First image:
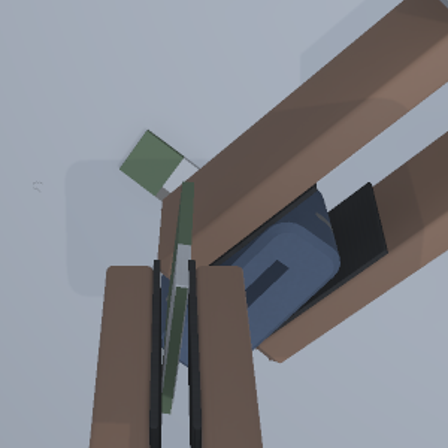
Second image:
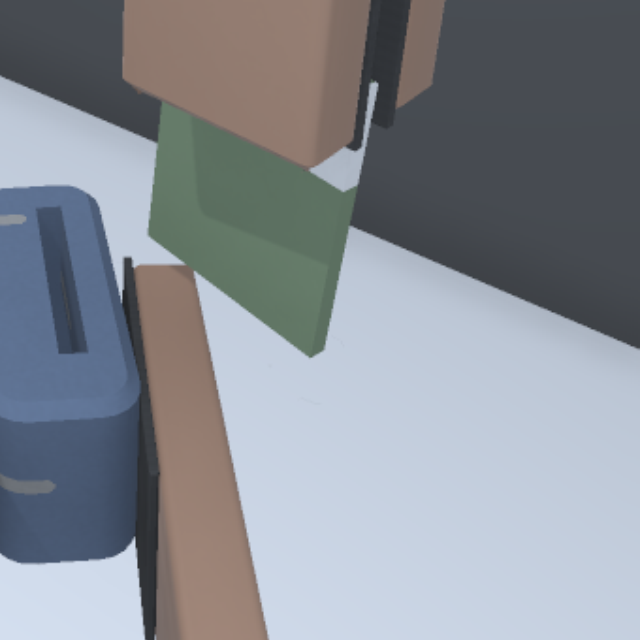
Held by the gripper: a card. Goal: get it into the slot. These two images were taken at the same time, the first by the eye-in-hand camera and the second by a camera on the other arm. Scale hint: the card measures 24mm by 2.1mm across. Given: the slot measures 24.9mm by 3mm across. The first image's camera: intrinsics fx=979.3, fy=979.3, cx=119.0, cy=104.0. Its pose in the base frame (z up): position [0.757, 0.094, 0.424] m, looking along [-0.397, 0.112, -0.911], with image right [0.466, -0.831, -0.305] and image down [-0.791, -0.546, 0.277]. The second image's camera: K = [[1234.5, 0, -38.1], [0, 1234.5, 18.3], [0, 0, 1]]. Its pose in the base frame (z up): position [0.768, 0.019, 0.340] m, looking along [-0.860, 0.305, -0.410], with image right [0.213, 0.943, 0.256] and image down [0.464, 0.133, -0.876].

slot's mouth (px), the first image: (238, 306)
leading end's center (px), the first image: (180, 239)
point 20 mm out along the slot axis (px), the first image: (245, 380)
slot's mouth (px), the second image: (59, 274)
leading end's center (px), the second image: (230, 290)
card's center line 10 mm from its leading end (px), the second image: (241, 216)
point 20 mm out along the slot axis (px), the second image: (58, 124)
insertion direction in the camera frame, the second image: [0.04, 0.88, 0.47]
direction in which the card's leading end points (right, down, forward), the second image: [-0.02, 0.88, 0.47]
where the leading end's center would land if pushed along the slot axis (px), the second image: (229, 294)
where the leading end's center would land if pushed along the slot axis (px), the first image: (180, 237)
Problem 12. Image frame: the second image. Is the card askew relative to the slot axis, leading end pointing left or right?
left
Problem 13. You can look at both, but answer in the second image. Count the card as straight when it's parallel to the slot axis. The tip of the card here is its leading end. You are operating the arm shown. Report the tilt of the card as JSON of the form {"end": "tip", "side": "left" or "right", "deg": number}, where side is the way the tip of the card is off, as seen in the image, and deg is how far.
{"end": "tip", "side": "left", "deg": 3}
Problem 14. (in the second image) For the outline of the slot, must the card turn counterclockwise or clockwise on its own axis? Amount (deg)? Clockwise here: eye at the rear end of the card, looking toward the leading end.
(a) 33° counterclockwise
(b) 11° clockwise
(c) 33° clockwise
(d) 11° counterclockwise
c
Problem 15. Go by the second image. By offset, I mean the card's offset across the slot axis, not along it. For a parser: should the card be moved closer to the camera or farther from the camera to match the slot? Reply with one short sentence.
It should be moved farther from the camera.
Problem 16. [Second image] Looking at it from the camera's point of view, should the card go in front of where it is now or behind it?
behind
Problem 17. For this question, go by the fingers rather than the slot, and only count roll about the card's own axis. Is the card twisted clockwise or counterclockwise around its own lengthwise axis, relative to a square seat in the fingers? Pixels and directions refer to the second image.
clockwise
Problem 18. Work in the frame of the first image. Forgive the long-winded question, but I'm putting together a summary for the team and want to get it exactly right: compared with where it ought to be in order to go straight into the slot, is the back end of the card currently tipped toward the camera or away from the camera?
Toward
